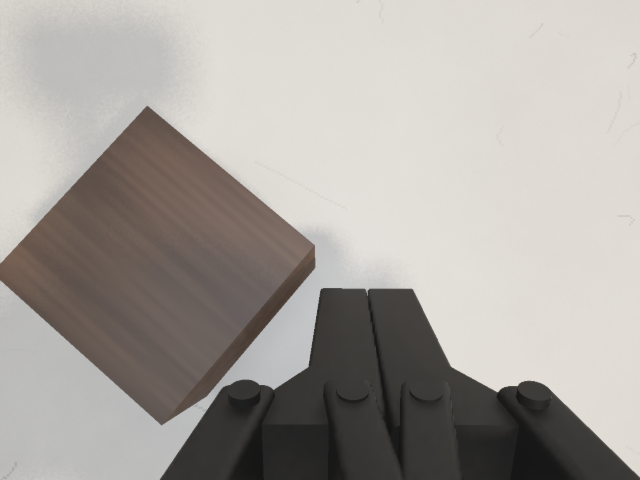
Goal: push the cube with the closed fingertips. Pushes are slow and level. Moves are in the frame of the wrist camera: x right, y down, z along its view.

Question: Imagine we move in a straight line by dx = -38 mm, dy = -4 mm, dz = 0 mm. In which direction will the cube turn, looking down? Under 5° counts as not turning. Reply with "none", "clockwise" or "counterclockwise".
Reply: clockwise

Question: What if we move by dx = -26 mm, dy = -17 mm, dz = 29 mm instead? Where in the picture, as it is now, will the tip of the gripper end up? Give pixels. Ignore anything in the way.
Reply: (254, 252)

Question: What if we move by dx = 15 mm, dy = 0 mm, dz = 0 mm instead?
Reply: (435, 336)
